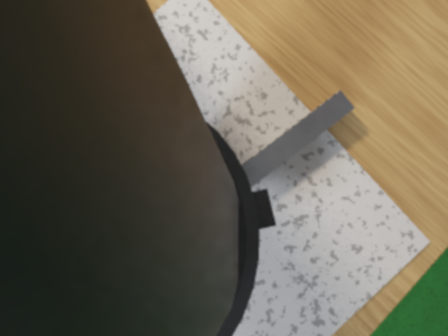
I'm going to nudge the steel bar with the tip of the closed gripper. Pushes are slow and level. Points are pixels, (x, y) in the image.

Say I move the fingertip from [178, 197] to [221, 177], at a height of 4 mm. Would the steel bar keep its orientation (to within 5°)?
Yes
